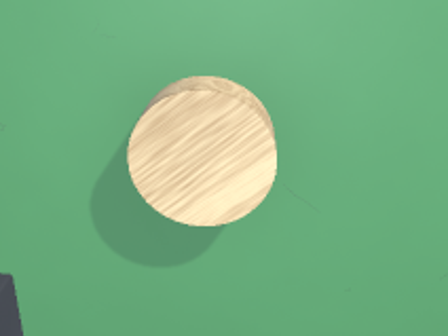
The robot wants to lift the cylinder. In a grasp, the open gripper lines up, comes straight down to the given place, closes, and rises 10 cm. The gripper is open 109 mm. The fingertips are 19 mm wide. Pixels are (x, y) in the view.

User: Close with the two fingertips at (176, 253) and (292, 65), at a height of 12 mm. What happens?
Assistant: It's held firmly, and lifts cleanly.
